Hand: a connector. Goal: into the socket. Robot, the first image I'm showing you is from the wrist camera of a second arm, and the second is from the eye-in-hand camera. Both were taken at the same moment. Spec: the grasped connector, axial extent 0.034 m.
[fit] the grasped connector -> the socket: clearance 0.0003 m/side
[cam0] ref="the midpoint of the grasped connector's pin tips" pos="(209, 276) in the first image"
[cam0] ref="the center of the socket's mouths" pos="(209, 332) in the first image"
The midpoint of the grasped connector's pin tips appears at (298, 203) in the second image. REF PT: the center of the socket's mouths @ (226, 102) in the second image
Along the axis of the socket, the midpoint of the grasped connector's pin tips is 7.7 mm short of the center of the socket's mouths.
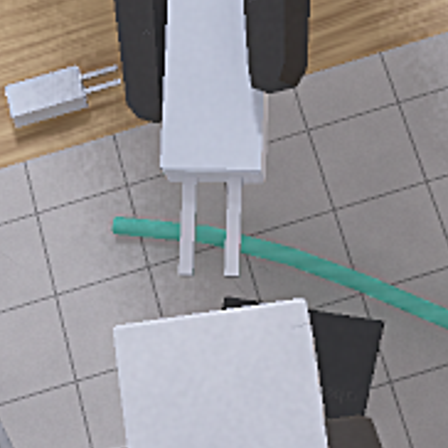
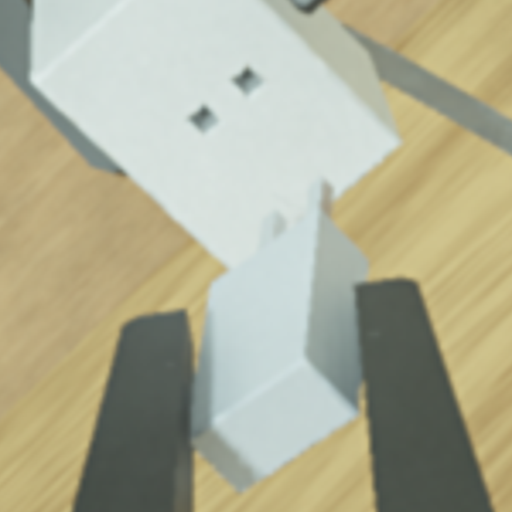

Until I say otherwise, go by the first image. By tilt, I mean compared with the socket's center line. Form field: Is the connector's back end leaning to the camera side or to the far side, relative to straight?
The back end leans 3° to the camera side.
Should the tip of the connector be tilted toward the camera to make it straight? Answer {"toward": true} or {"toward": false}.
{"toward": true}
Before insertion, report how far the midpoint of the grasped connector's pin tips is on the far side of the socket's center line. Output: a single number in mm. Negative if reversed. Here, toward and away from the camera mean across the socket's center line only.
8
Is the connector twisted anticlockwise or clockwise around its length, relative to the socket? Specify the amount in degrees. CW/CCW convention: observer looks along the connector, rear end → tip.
Clockwise, 2 deg
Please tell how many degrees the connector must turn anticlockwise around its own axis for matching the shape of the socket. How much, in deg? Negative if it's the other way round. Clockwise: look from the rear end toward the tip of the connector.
2
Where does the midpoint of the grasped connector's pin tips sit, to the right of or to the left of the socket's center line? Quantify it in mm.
Right, 1 mm
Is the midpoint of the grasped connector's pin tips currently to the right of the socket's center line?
Yes
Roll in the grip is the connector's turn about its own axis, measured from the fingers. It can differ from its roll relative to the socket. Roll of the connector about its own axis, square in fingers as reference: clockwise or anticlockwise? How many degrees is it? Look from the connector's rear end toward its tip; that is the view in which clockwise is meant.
Anticlockwise, 32 deg
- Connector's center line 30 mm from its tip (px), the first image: (220, 14)
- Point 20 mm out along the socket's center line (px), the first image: (184, 150)
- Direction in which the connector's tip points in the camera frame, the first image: [-0.03, 0.99, -0.15]
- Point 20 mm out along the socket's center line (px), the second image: (243, 192)
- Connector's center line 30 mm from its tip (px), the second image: (274, 401)
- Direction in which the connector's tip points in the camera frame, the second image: [0.03, -0.45, 0.89]
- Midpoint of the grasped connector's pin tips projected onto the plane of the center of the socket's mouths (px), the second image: (289, 168)
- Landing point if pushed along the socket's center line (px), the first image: (218, 343)
